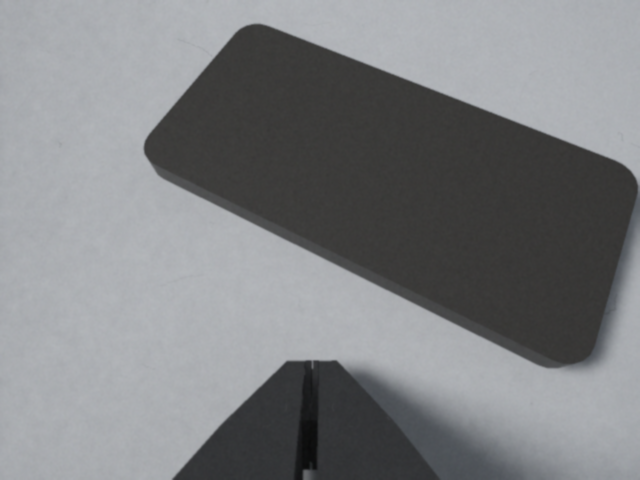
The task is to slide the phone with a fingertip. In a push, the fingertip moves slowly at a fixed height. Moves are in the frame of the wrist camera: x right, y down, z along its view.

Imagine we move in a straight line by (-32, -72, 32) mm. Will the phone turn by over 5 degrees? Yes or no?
Yes
